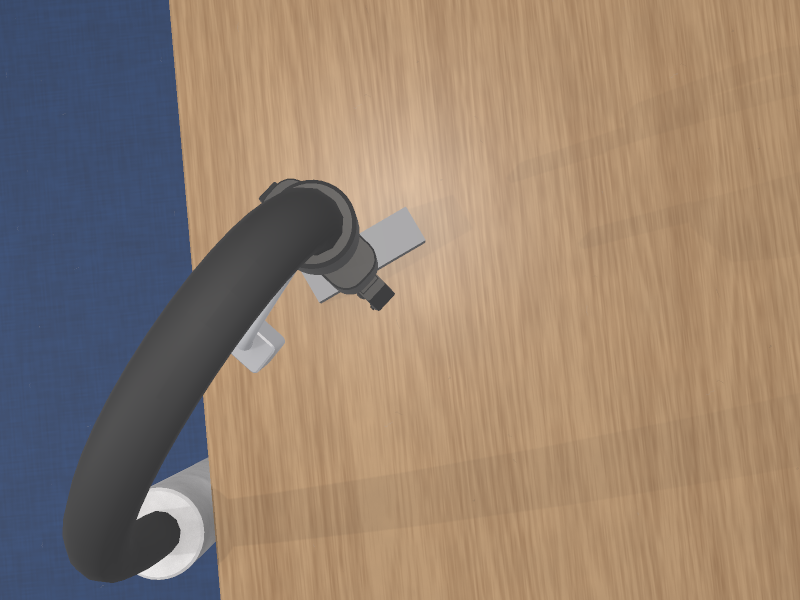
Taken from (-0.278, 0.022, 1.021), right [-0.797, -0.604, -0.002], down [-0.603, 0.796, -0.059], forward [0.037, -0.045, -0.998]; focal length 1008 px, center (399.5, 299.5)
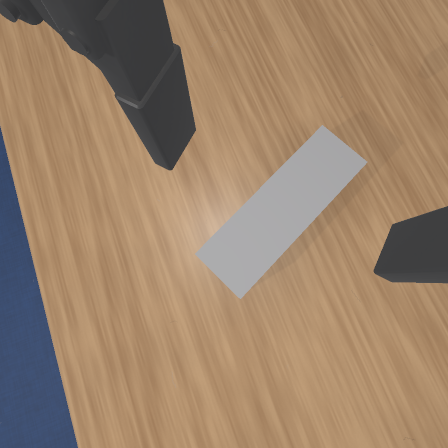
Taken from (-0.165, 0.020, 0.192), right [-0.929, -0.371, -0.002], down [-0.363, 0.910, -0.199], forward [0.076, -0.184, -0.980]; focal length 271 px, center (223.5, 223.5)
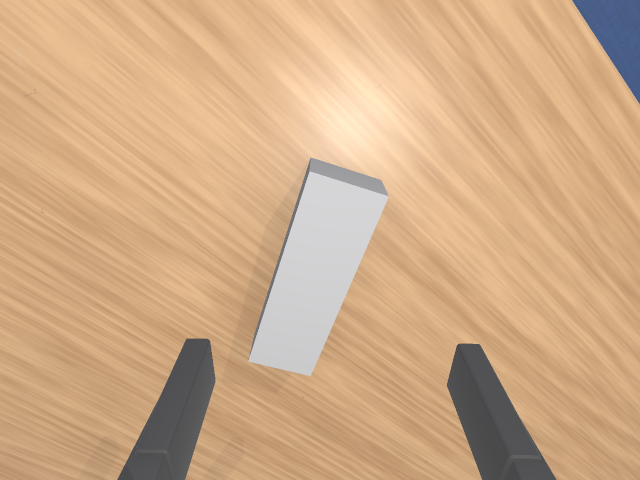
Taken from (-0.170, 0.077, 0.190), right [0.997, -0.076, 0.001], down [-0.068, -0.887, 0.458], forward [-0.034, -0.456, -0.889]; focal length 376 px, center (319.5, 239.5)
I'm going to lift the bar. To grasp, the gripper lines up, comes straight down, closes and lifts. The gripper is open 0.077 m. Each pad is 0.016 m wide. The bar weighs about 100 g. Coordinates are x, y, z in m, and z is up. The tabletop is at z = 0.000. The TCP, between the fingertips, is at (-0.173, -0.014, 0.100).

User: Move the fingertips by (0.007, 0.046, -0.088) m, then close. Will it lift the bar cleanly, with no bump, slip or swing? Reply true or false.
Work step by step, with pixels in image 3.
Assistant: Open fingertips: (253, 150) and (415, 155)
Their height above the table: 0.012 m
Way in: clear.
The fingers overlap it by 0.012 m from their tips.
They meet a corner or a slope.
That's too steep for friction to hold.
Answer: false

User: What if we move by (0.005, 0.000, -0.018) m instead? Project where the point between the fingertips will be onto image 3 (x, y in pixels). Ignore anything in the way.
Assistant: (345, 326)

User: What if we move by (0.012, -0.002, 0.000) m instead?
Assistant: (370, 365)
